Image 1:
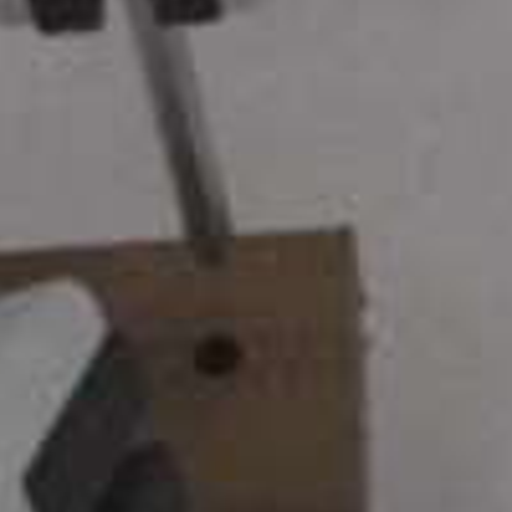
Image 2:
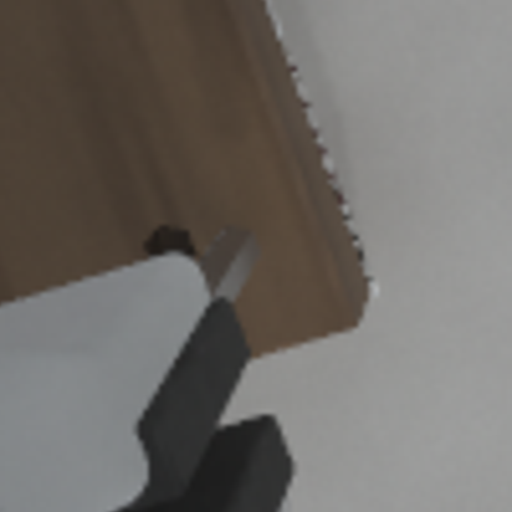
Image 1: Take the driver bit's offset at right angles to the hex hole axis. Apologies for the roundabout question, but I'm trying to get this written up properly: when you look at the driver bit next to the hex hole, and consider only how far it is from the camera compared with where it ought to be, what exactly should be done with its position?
Move it closer to the camera
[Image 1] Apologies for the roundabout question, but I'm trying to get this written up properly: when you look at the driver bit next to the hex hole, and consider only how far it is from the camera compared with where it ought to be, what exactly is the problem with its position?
It's too far from the camera
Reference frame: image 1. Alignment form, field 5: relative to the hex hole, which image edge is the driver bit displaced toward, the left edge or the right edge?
Right edge
